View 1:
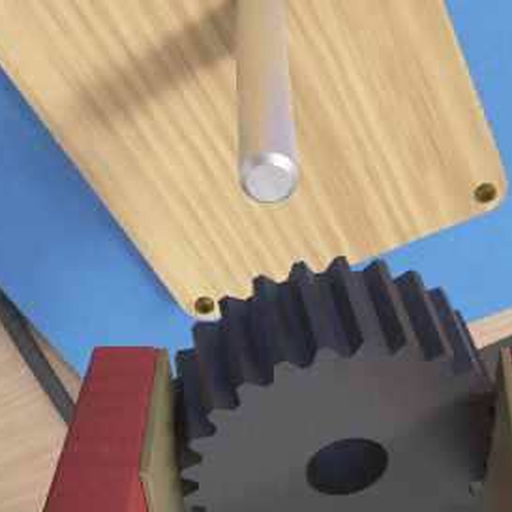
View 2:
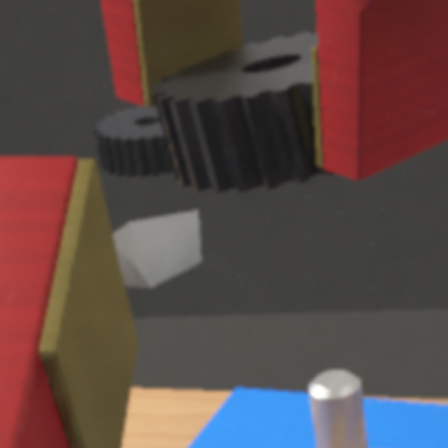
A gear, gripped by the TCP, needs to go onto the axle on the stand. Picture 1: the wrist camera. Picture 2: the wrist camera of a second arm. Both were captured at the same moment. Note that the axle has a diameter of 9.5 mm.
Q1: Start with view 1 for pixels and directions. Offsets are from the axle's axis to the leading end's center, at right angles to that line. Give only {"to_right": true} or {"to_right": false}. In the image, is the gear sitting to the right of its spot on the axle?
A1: {"to_right": true}
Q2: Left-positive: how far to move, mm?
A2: 5.6 mm
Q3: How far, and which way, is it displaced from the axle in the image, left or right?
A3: 5.6 mm right
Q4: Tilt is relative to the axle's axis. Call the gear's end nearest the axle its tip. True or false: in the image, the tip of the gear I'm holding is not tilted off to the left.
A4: False
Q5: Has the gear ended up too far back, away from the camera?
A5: Yes
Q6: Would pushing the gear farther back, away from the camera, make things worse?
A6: Yes
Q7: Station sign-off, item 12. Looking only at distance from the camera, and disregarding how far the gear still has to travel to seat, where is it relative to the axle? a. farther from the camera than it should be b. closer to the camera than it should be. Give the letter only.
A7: a
